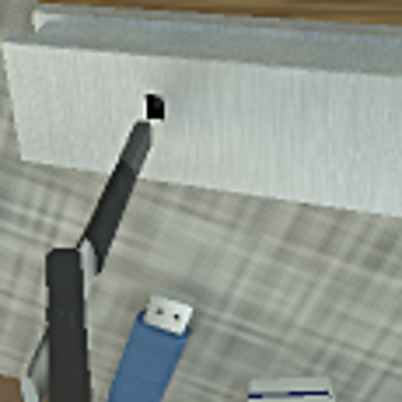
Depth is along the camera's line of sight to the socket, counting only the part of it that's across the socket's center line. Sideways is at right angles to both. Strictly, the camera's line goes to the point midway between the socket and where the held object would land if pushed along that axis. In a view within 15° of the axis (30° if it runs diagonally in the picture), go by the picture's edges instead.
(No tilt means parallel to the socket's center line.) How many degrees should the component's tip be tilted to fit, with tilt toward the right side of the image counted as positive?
7.5°
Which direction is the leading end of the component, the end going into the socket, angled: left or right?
left
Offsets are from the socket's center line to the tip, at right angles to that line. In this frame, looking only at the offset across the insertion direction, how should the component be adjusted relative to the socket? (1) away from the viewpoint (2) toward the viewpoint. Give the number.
2
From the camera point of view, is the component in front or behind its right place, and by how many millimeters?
Behind, 3.0 mm
